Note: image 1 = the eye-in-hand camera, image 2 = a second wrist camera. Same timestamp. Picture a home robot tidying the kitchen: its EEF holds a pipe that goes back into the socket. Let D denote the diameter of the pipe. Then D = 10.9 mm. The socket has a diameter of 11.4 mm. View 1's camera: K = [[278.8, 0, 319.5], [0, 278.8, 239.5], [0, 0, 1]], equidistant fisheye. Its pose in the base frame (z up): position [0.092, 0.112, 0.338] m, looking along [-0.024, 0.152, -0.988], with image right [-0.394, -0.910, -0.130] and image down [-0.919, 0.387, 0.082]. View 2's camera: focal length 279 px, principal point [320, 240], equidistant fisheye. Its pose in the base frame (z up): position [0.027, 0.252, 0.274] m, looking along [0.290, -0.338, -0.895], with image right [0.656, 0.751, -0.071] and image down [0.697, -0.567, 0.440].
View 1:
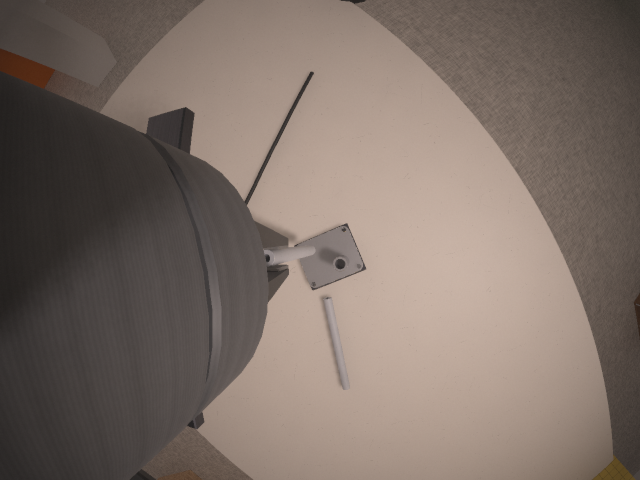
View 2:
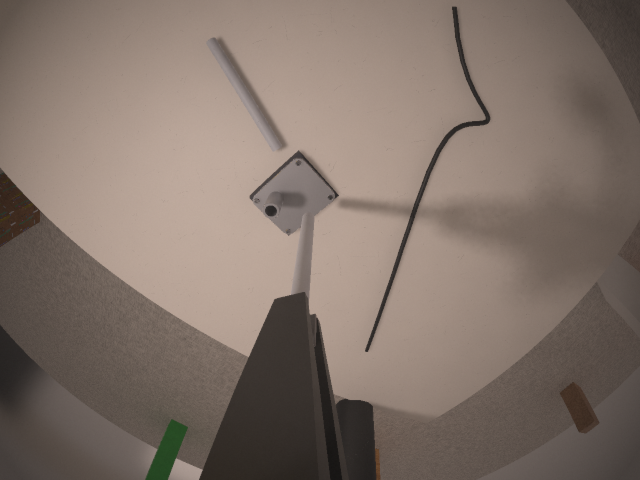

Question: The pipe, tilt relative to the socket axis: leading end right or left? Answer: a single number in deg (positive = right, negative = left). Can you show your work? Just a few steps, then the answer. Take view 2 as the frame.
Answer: Leading end at [308, 217]
50 mm back along its center line: [305, 246]
If it were straight, that would be at [305, 246]
The difference has a component of 0.0 px left
At about 1.35 px/mm, that's 0.0 / 1.35 = 0.0 mm
Its tail end leans asin(0.0 / 50) = 0° that way
Final answer: 0
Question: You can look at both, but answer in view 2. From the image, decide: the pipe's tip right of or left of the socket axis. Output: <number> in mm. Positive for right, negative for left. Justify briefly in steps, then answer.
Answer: Leading end at [308, 217], socket at [270, 211]
Gap along the axis ≈ 5.8 mm
Pushed straight in, it lands at [308, 215]
Its miss has a component of 37.7 px right
Scale that way ≈ 1.09 px/mm
Offset = 37.7 / 1.09 = 34.6 mm
Final answer: 34.6
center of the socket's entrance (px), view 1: [340, 264]
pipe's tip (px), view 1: [310, 250]
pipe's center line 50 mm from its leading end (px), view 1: [299, 252]
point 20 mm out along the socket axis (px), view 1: [338, 265]
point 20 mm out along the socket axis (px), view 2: [267, 220]
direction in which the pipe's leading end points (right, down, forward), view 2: [0.01, -0.50, 0.87]
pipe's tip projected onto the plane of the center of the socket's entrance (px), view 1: [311, 250]
